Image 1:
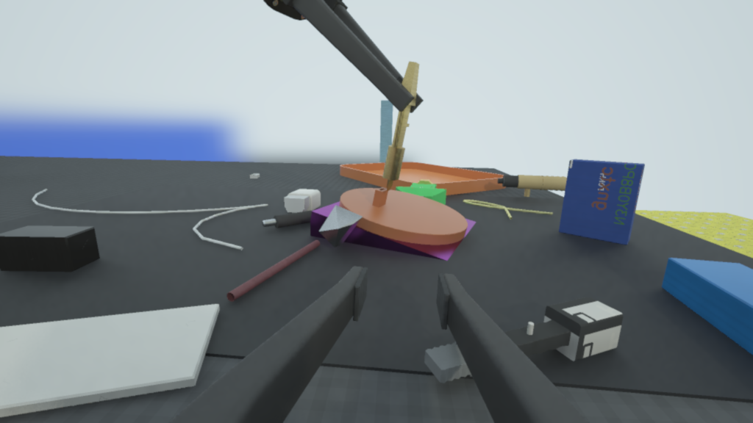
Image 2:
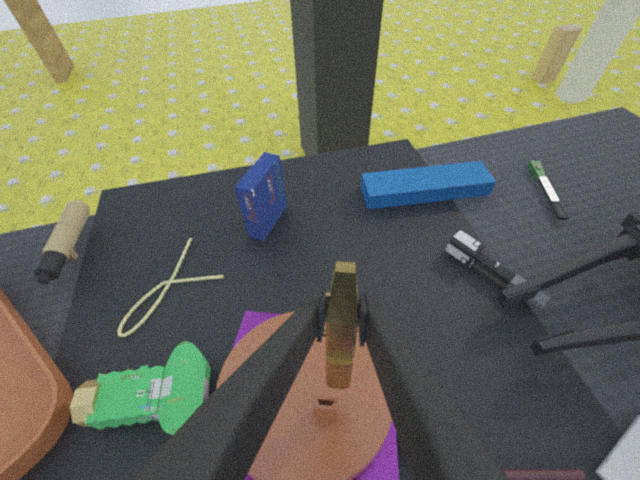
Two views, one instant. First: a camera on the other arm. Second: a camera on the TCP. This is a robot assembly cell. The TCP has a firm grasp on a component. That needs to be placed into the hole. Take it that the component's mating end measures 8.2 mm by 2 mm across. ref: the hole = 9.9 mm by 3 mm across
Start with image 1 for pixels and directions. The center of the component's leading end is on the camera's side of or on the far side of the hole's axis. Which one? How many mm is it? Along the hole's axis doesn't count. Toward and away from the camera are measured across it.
8.5 mm to the camera's side
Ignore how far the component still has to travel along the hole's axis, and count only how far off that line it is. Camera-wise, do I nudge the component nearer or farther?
farther
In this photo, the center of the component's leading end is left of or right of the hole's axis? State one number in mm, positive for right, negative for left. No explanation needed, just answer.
5.0
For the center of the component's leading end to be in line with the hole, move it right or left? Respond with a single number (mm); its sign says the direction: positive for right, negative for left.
-5.0
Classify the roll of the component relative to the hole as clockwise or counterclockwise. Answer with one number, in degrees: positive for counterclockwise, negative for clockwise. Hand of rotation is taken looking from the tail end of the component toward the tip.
0
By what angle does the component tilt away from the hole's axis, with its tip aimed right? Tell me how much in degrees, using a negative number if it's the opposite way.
0
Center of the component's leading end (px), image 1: (388, 190)
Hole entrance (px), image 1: (382, 189)
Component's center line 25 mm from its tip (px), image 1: (394, 159)
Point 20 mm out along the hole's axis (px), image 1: (386, 165)
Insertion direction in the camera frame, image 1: [-0.19, 0.93, 0.31]
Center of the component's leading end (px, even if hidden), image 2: (337, 387)
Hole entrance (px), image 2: (325, 402)
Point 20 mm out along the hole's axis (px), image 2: (325, 384)
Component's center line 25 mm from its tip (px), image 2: (339, 364)
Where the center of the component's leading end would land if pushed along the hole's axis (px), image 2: (337, 389)
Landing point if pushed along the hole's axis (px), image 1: (387, 193)
